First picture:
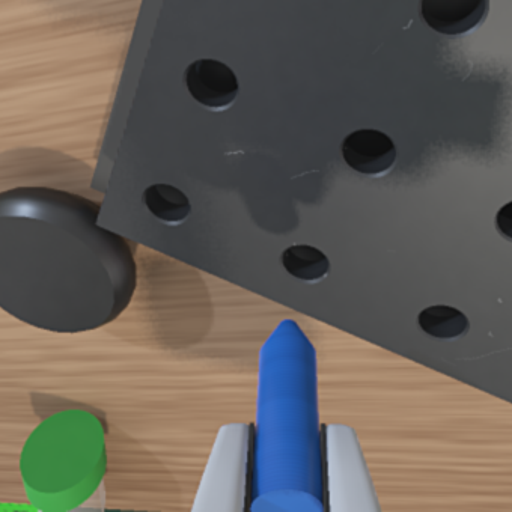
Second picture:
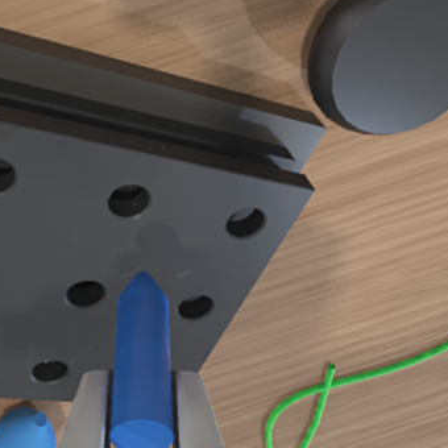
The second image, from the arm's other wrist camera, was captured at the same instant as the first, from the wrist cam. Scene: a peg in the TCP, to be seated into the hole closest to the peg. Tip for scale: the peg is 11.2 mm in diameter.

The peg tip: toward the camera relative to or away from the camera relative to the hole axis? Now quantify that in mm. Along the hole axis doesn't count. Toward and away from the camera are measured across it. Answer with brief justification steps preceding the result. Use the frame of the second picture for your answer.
The second picture: leading end at (142, 277), hole at (128, 202)
The first picture: leading end at (288, 325), hole at (304, 264)
Let g be the gap along the axis, d the offset away from the second picture's camera, and s the offset to the right in the second picture
s ≈ -0.1 mm
In the second picture it looks 17.1 mm out along the axis: 0.69 g + 0.72 d = 17.1
In the first picture it looks 12.4 mm out along the axis: 0.72 g - 0.67 d + 0.18 s = 12.4
Solving: g = 20.8 mm, d = 3.8 mm
So: away, 3.8 mm

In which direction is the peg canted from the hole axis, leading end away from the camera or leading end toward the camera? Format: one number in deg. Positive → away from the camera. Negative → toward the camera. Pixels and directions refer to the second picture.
2
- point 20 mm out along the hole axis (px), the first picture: (290, 334)
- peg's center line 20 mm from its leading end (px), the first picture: (287, 422)
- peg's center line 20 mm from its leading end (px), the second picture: (142, 361)
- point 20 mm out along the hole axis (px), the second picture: (140, 263)
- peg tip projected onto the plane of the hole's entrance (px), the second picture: (130, 213)
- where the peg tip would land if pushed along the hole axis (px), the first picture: (303, 252)
